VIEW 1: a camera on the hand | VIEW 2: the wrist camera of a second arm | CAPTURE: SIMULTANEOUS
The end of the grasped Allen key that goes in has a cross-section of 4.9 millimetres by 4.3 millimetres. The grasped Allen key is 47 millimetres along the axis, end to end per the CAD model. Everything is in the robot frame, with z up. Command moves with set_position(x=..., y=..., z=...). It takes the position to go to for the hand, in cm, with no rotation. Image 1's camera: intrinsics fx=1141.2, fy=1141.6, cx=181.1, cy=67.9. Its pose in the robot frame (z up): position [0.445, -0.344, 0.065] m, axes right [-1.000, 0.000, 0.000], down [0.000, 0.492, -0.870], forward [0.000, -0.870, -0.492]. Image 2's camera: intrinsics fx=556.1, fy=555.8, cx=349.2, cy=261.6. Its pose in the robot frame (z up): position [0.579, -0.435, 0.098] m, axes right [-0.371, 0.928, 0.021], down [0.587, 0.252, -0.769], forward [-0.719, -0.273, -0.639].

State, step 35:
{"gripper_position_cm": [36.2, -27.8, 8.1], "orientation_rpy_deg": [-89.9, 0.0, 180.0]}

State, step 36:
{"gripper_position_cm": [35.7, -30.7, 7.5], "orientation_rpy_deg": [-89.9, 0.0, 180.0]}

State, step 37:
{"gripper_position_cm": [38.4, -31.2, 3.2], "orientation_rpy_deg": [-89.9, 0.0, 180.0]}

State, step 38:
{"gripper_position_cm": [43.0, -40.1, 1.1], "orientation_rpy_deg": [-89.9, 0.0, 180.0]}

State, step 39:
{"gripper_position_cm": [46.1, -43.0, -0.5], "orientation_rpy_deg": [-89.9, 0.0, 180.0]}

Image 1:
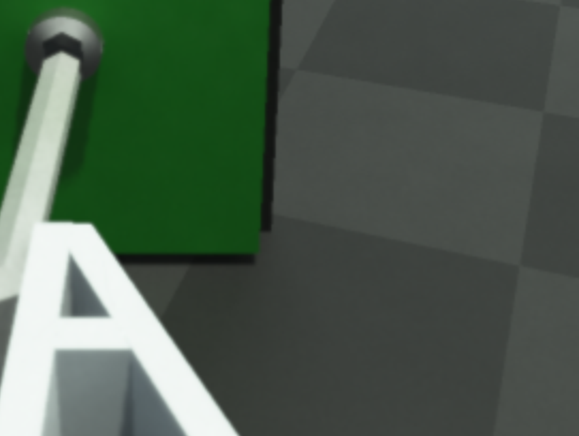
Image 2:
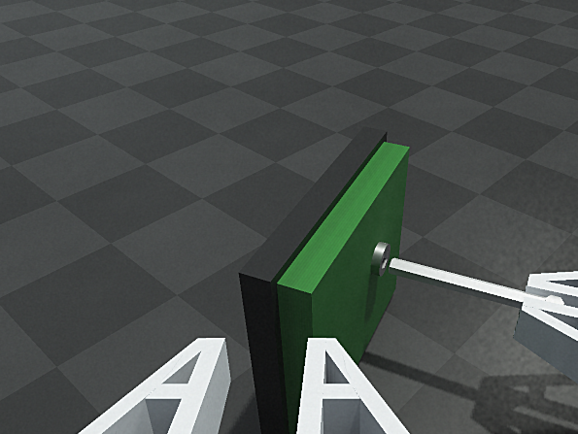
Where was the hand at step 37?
[38.4, -31.2, 3.2]
